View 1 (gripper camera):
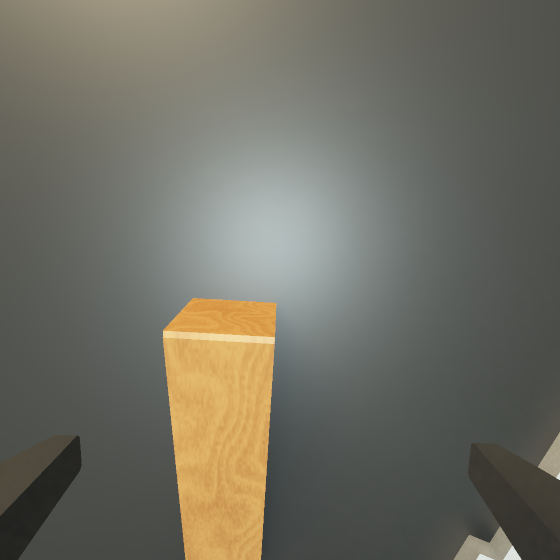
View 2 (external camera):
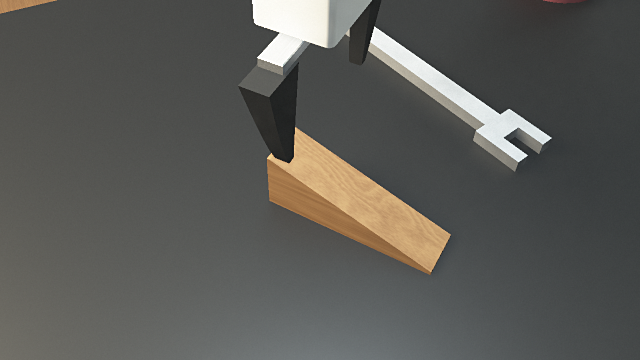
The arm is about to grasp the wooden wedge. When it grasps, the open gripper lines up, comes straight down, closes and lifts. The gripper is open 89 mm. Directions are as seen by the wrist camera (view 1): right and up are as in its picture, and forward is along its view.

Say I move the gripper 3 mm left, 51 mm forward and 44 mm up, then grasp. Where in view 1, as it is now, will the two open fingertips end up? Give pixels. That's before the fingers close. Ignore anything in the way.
(142, 264) and (394, 269)

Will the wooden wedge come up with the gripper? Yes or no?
No

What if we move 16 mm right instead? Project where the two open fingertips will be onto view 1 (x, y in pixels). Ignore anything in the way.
(150, 450) and (538, 457)

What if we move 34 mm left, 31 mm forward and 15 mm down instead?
(18, 458) and (312, 463)
